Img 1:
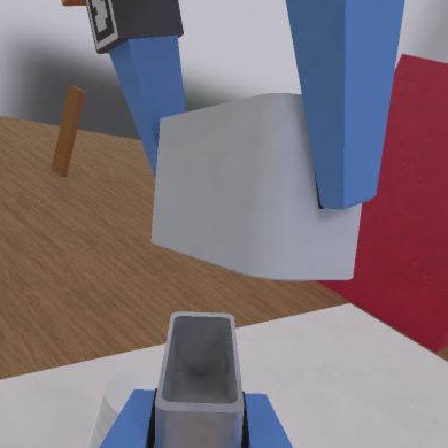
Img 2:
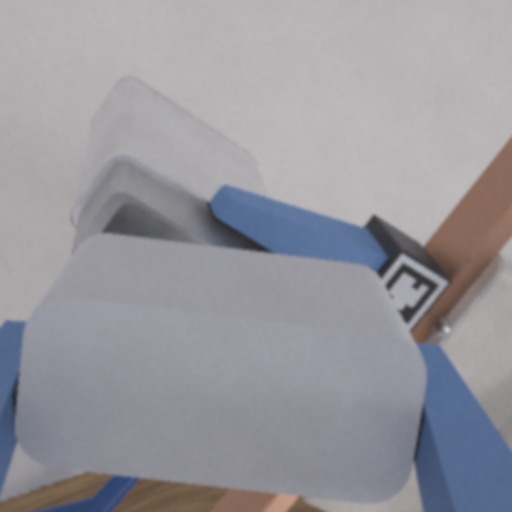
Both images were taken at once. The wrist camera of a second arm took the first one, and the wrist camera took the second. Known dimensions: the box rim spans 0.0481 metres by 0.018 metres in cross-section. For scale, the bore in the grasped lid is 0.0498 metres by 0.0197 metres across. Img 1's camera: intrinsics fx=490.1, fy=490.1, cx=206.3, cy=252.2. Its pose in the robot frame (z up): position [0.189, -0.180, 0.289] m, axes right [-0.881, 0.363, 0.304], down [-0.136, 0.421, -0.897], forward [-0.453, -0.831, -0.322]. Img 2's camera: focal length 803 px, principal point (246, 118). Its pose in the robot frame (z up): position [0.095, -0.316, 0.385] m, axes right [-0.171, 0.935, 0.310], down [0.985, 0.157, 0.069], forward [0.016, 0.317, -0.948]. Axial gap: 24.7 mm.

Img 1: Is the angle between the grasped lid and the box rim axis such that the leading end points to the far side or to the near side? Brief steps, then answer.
If it were straight, the grasped lid would be seen about 73° from end-on
It's seen about 83° from end-on
Its tail end leans 83 - 73 = 10° to the far side, so its leading end points to the near side
=> Near side
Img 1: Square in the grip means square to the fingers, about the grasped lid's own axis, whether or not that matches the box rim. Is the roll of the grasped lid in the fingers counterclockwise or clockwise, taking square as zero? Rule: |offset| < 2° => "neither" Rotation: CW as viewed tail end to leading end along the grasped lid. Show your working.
Across its leading end, its midline runs from (190, 256) to (280, 258)
Square in the fingers, that would run from (191, 257) to (278, 258)
So it's rolled about 4° clockwise
=> Clockwise
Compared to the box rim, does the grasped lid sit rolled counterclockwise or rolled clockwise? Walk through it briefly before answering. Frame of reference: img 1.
Across its leading end, its midline runs from (190, 256) to (280, 258)
Matched to the box rim, that would run from (184, 253) to (290, 262)
So it's rolled about 28° counterclockwise
=> Counterclockwise
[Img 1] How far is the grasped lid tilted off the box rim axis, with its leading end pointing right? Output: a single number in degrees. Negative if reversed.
-3
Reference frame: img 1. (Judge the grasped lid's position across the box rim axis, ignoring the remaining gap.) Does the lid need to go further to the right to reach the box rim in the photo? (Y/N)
N
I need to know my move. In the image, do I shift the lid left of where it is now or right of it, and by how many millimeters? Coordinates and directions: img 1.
Left of it, 7.5 mm
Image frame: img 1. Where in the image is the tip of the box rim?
(201, 352)
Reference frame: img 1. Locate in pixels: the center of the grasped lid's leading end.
(237, 257)
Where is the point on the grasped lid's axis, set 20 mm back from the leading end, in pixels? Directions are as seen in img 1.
(246, 169)
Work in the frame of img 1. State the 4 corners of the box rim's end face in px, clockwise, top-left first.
(171, 311), (233, 313), (244, 413), (153, 410)
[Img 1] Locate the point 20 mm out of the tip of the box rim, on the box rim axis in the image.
(204, 275)
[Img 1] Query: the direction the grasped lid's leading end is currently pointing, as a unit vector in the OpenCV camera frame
[-0.09, 0.99, 0.12]
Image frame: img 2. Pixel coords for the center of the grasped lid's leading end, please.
(224, 315)
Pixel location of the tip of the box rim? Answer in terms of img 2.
(190, 282)
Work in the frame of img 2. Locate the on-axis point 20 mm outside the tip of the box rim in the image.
(196, 333)
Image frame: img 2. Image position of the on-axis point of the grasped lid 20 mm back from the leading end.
(222, 365)
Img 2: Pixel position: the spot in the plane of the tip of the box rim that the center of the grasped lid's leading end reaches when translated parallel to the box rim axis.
(213, 254)
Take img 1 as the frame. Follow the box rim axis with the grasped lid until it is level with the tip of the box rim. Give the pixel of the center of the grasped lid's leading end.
(232, 354)
